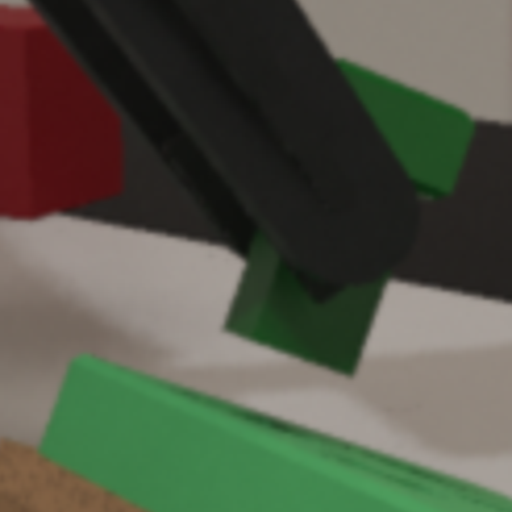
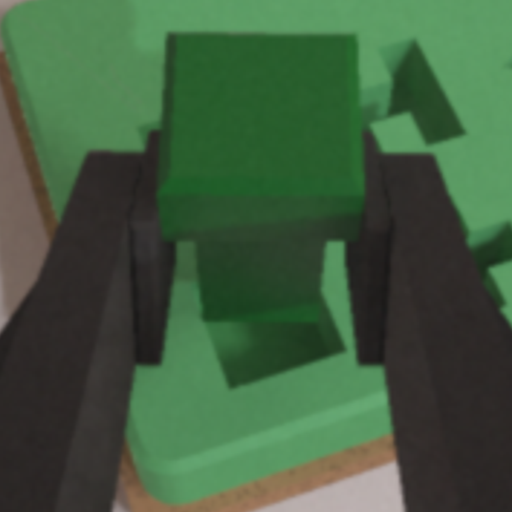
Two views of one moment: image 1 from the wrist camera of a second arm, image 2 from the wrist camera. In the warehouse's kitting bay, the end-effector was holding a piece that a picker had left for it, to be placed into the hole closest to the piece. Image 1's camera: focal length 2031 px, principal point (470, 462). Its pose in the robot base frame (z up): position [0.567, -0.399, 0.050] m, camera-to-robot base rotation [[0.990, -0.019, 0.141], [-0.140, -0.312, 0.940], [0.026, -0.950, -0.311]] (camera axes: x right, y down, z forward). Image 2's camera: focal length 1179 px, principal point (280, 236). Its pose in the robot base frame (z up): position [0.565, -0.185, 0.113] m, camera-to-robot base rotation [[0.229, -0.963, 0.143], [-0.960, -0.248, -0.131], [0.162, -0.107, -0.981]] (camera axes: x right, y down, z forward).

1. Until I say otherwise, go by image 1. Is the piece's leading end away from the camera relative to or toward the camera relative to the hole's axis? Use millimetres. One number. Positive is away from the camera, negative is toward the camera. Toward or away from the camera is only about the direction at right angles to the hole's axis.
1.3

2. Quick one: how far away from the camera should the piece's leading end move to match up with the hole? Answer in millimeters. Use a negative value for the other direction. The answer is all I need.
-1.3

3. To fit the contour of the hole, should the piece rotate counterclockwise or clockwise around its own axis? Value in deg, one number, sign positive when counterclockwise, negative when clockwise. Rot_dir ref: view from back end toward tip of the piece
20

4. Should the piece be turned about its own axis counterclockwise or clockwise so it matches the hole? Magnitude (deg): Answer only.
counterclockwise, 20°

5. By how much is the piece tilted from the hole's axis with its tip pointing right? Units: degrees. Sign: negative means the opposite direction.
1
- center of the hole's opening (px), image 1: (249, 416)
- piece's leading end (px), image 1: (286, 354)
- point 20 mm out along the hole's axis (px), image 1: (318, 230)
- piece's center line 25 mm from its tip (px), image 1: (369, 120)
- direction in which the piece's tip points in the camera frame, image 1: [-0.34, 0.94, 0.03]
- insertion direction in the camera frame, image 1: [-0.35, 0.94, 0.03]
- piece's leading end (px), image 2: (260, 271)
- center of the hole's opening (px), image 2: (267, 317)
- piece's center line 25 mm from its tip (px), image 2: (261, 130)
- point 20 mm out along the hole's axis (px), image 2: (270, 220)
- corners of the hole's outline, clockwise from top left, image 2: (190, 284), (303, 249), (347, 351), (229, 390)
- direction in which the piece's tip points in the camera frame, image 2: [-0.02, 0.49, 0.87]
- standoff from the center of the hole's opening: 7.2 mm
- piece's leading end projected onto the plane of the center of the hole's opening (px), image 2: (260, 303)
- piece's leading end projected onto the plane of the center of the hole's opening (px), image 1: (262, 420)

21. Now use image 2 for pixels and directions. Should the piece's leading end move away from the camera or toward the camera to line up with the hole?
toward

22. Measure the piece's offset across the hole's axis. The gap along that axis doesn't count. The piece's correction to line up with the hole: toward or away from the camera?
Toward
